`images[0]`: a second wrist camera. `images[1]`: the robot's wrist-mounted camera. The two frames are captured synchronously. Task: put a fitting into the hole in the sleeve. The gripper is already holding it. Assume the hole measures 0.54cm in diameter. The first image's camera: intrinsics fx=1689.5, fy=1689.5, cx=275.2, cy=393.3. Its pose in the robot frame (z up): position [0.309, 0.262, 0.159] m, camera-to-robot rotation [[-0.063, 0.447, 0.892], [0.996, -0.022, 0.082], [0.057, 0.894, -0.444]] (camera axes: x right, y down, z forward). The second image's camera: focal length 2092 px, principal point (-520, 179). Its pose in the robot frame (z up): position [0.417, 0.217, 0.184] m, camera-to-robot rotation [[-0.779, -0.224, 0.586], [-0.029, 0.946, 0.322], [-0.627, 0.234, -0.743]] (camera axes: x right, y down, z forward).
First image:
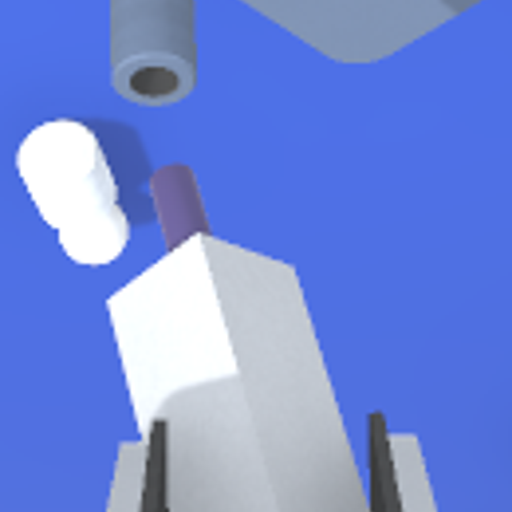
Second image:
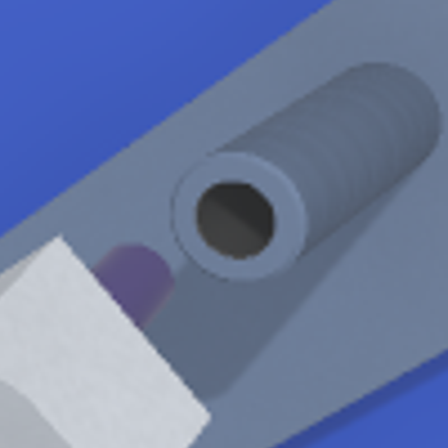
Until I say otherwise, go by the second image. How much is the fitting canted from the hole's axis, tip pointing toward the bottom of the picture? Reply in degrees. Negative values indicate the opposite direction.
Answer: -12
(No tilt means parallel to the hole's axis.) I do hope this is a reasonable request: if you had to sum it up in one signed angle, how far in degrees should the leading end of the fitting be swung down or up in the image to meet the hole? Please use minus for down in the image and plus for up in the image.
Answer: -12°
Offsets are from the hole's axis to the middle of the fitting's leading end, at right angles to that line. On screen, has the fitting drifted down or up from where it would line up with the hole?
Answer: Down
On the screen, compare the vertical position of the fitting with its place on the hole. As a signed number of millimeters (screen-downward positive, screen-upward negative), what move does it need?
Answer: -1.5 mm
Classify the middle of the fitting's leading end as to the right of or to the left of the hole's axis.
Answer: left
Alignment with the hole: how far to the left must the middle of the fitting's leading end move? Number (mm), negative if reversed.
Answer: -2.2
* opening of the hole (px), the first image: (154, 82)
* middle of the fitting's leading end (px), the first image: (171, 177)
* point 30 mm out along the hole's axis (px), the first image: (161, 319)
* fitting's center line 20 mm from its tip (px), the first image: (215, 333)
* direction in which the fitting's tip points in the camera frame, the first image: [-0.26, -0.87, 0.43]
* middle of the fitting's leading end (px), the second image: (138, 275)
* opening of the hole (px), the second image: (234, 220)
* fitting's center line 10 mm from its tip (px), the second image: (74, 347)
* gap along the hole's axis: 11.1 mm
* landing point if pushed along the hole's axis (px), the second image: (200, 233)
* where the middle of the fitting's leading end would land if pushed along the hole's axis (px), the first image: (168, 94)
